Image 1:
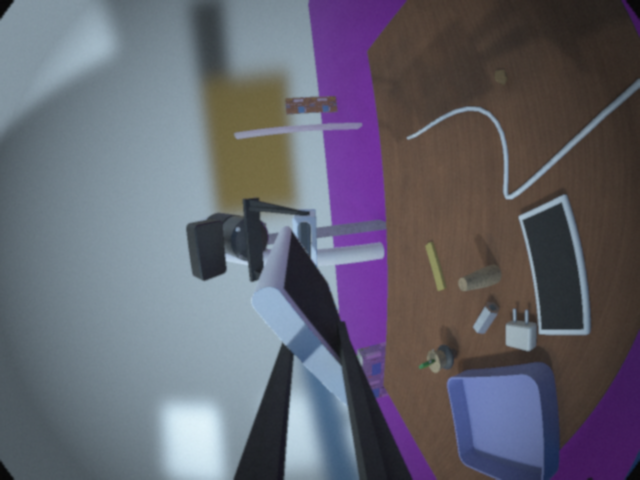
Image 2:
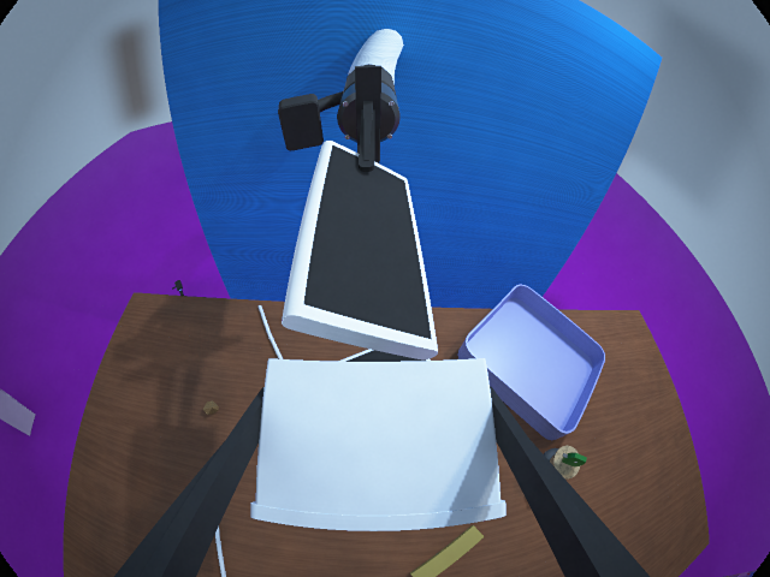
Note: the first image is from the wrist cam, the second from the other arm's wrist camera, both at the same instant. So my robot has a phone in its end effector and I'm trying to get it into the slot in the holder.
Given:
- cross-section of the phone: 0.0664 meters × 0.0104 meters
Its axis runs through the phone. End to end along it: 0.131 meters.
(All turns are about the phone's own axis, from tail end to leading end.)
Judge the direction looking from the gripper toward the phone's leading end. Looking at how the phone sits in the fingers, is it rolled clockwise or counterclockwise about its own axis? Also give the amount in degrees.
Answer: Counterclockwise, 32°
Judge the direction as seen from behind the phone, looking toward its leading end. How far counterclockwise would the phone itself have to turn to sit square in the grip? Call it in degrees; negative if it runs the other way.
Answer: -32
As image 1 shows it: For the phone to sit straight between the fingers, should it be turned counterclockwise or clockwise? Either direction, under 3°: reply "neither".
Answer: Clockwise
